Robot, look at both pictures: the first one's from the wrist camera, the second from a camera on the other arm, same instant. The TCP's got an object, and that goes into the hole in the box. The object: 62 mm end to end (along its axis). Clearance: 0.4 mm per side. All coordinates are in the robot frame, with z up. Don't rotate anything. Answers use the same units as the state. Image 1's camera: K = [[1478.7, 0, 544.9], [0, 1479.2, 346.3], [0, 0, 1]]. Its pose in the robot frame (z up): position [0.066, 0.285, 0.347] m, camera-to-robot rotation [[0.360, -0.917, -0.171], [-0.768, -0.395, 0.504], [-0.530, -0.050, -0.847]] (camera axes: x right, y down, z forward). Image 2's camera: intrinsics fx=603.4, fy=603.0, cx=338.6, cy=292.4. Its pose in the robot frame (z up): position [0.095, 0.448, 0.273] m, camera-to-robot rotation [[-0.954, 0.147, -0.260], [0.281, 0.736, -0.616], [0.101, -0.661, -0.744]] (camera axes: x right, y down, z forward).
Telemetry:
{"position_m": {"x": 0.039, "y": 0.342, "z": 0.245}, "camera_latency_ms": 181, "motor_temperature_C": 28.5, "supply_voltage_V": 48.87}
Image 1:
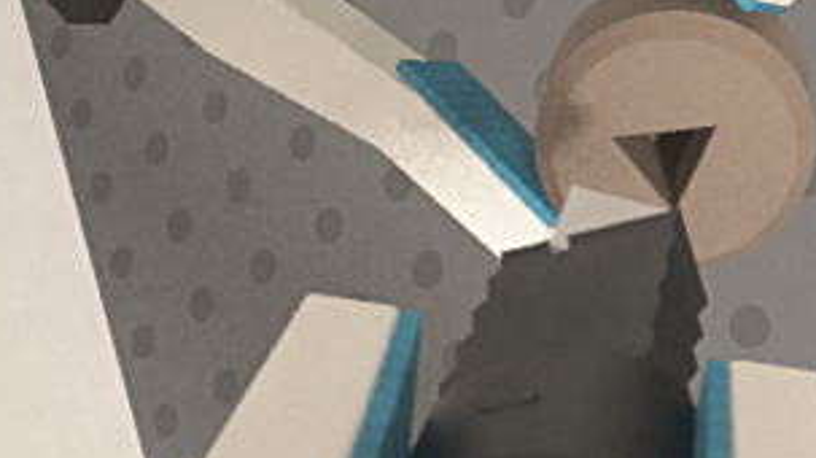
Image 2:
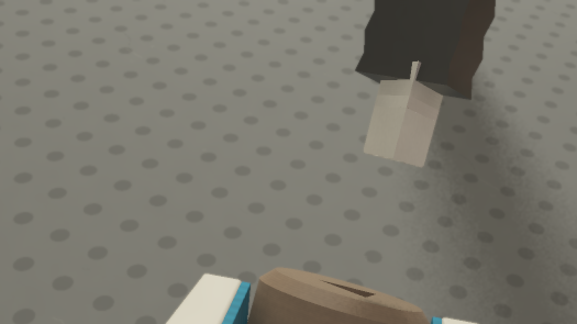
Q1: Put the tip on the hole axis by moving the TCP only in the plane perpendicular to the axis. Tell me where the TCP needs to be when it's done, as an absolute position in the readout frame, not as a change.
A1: {"x": 0.037, "y": 0.338, "z": 0.241}
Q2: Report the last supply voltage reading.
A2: 48.87 V
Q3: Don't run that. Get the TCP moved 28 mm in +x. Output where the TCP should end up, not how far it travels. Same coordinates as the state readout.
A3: {"x": 0.067, "y": 0.342, "z": 0.245}
